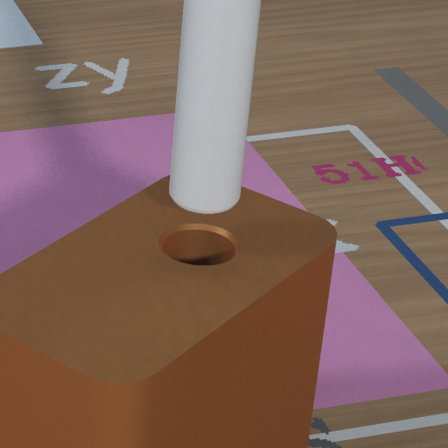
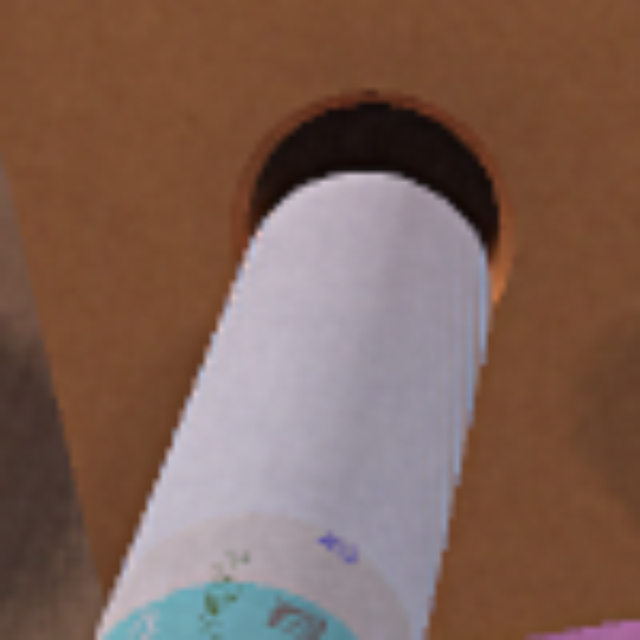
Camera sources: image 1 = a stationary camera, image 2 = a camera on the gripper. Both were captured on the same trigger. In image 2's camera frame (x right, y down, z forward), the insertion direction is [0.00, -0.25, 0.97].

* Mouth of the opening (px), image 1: [199, 244]
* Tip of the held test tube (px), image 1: [204, 197]
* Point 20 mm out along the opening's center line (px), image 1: [207, 141]
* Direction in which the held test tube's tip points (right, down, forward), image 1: [-0.01, 0.85, 0.52]
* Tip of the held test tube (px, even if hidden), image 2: [368, 289]
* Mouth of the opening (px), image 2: [372, 230]
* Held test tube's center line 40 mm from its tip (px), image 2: [290, 552]
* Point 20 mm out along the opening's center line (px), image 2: [342, 341]
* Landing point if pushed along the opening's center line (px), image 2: [380, 242]
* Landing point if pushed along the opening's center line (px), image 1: [200, 241]

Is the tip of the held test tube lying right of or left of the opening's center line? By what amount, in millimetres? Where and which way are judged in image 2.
Right, 0.5 mm

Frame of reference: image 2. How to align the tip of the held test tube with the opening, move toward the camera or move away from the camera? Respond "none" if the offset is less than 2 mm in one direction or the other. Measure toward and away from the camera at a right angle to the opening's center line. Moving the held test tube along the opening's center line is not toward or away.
none

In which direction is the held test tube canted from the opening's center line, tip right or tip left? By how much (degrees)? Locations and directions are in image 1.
0°
